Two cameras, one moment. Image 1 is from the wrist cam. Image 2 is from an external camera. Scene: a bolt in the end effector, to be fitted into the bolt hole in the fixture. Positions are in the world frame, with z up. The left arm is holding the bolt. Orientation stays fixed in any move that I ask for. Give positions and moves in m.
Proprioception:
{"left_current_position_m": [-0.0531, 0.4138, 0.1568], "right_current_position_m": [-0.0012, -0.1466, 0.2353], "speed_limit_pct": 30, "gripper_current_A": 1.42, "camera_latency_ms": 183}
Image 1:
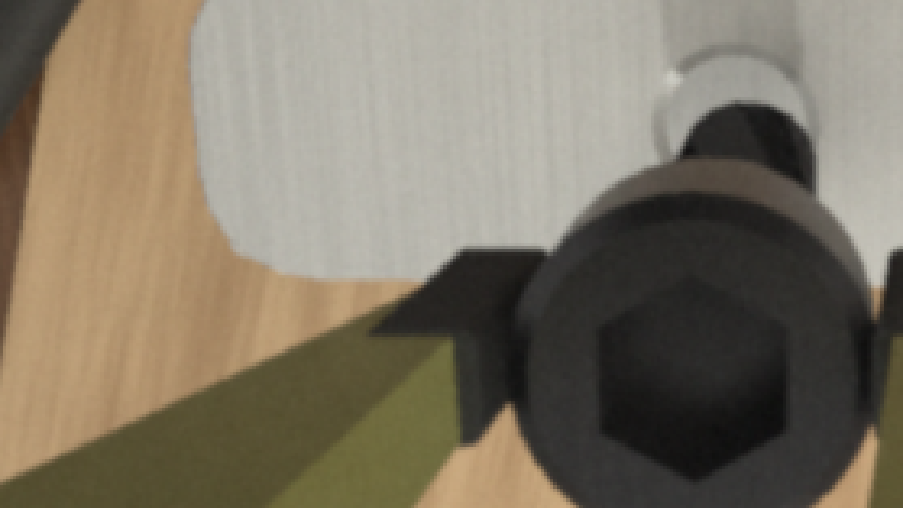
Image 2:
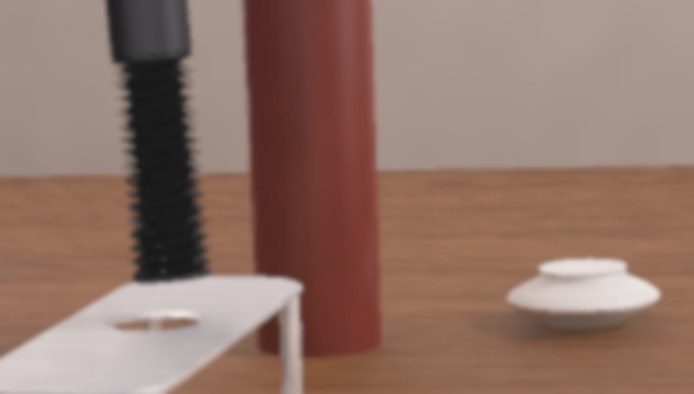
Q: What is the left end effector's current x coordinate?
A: -0.0531 m

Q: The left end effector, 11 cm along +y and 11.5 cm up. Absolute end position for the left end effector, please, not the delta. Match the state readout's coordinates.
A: [-0.0531, 0.5238, 0.2718]

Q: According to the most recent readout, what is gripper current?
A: 1.42 A
